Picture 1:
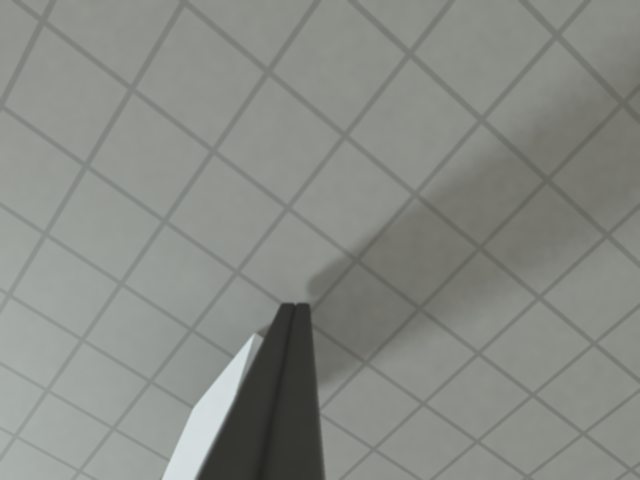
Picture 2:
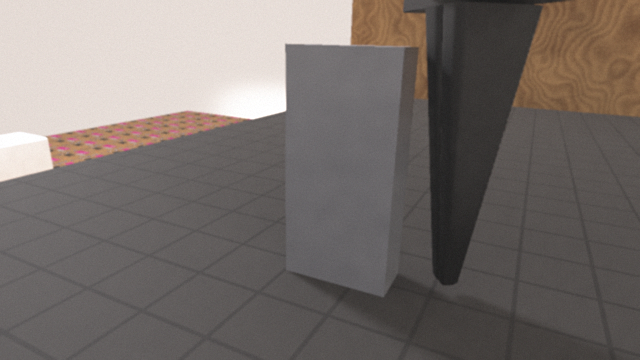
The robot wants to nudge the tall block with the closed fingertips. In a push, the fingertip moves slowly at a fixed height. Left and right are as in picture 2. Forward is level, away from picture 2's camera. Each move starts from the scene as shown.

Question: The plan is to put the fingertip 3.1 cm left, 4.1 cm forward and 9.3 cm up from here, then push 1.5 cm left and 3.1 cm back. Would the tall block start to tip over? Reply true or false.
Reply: true

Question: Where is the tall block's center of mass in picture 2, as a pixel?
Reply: (346, 168)

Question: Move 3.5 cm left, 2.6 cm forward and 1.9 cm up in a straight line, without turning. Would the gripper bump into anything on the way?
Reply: Yes
